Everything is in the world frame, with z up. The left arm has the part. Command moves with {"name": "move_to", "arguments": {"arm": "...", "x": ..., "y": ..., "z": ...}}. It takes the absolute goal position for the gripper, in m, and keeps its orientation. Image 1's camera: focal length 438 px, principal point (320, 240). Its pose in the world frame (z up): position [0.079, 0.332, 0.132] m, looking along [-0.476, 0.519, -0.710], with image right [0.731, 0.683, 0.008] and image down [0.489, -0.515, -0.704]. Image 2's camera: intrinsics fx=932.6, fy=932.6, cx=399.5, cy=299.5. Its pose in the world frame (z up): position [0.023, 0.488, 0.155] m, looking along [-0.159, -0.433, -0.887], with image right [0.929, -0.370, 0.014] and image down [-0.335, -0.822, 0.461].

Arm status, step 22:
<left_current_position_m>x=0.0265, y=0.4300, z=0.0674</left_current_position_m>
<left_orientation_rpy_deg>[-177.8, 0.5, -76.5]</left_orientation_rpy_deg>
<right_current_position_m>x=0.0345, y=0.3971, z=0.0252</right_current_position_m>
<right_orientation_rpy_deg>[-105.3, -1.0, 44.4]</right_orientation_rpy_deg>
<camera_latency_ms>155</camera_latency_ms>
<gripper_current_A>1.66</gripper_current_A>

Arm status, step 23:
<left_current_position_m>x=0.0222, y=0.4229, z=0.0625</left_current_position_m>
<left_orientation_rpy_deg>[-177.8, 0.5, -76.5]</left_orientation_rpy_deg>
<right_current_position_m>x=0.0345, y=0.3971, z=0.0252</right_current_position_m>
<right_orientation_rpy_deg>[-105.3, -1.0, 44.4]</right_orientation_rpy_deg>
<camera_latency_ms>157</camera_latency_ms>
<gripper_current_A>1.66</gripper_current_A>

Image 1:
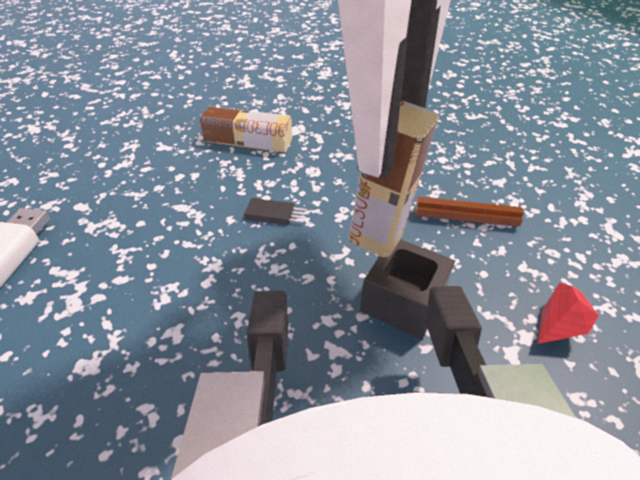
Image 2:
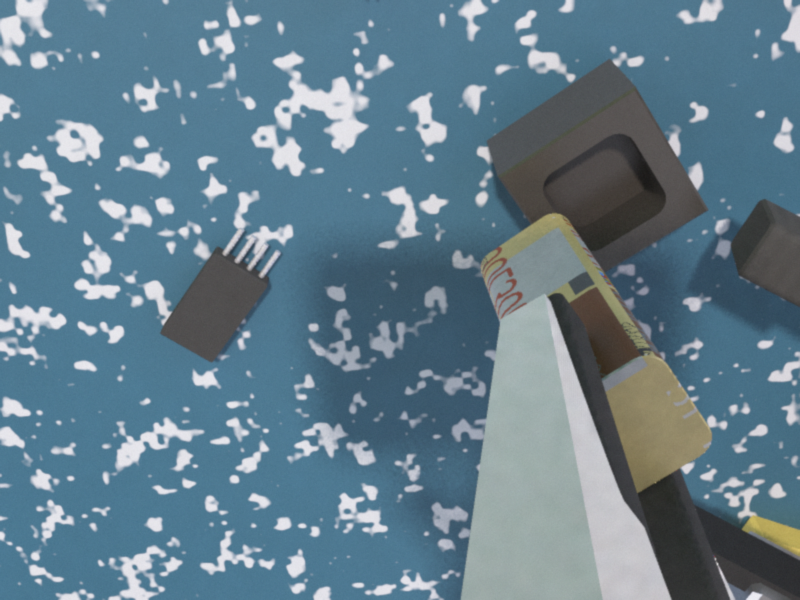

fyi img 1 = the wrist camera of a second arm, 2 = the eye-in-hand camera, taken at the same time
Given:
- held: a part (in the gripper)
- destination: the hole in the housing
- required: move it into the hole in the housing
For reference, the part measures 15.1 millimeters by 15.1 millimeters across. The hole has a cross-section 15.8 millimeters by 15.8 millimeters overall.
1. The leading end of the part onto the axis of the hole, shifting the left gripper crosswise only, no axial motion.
{"name": "move_to", "arguments": {"arm": "left", "x": 0.0354, "y": 0.4271, "z": 0.0625}}
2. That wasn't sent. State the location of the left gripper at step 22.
x=0.0265, y=0.4300, z=0.0674
